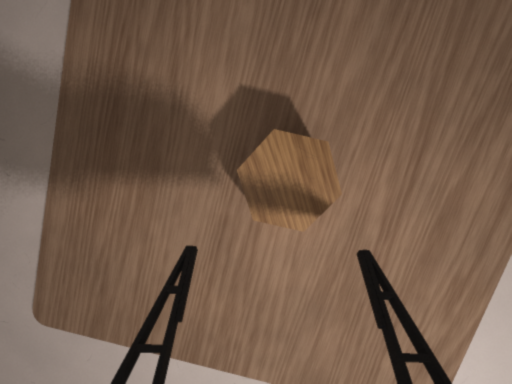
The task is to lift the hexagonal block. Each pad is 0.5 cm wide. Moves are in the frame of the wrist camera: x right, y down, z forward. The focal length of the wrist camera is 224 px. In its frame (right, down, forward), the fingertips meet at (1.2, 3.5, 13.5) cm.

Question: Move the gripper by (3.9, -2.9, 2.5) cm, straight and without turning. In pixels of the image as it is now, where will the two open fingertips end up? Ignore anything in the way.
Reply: (260, 198) and (396, 201)

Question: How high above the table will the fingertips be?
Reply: 2.4 cm

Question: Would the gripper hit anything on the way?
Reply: Yes.

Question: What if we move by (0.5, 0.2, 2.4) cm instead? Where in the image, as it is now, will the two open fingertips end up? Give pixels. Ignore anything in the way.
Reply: (213, 242) and (349, 245)

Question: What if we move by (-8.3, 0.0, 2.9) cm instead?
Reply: (95, 237) and (225, 240)
